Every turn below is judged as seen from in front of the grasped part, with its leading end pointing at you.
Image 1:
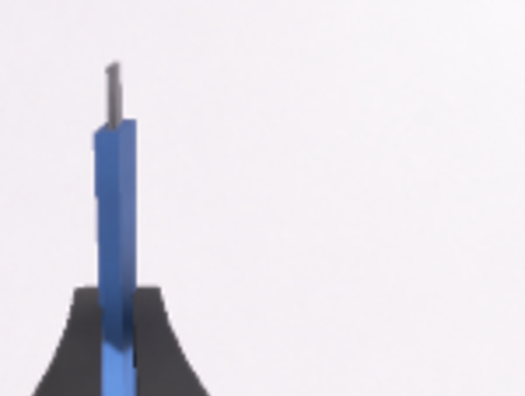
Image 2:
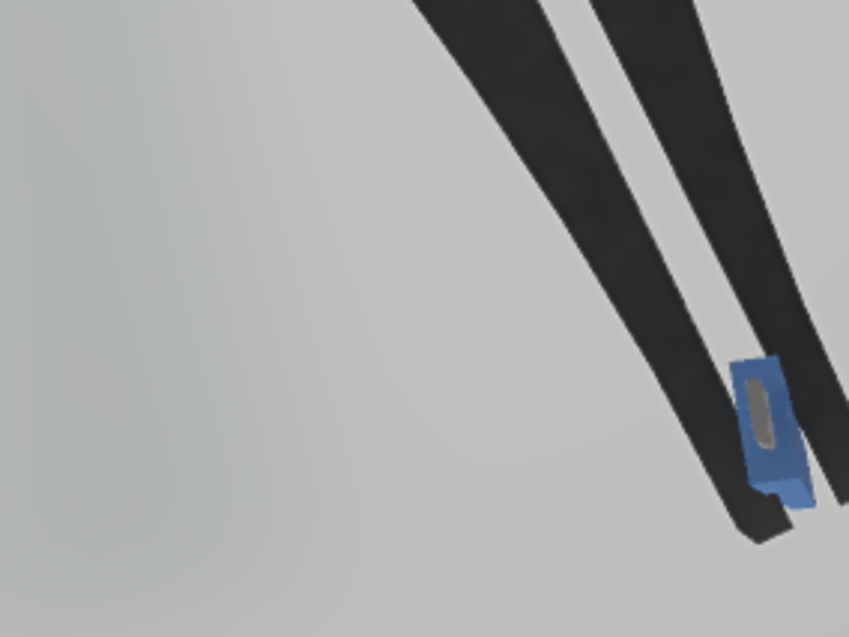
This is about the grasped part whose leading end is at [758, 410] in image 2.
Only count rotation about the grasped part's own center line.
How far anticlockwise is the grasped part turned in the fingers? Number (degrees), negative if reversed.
-17
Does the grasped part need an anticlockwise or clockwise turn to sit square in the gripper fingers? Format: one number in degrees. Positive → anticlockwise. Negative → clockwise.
17
